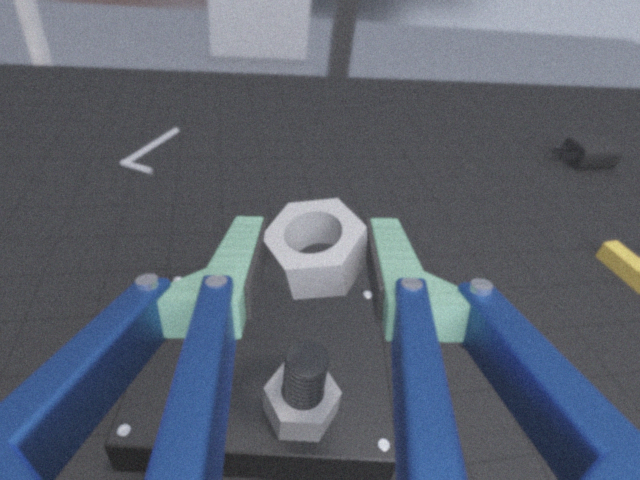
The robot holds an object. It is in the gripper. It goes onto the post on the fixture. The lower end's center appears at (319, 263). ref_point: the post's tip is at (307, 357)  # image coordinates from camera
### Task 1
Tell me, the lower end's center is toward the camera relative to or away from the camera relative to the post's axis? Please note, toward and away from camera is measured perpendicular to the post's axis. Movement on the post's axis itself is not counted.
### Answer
Away

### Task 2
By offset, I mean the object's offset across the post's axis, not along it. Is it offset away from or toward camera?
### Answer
Away

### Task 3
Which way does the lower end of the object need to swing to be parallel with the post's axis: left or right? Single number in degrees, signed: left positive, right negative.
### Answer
+11.9

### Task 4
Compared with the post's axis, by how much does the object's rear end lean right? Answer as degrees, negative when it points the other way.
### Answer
-11.9

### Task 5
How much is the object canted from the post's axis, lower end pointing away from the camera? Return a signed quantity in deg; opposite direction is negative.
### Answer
+9.2

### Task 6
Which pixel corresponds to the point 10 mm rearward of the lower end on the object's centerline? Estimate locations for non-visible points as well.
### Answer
(314, 240)

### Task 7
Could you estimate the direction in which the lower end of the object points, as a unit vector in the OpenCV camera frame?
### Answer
[0.12, 0.68, 0.73]

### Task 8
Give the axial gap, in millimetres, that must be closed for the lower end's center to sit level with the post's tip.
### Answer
40.4 mm

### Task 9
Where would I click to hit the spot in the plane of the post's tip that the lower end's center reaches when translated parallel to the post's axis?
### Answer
(307, 346)

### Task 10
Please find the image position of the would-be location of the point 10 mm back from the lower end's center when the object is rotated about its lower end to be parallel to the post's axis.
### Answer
(322, 237)
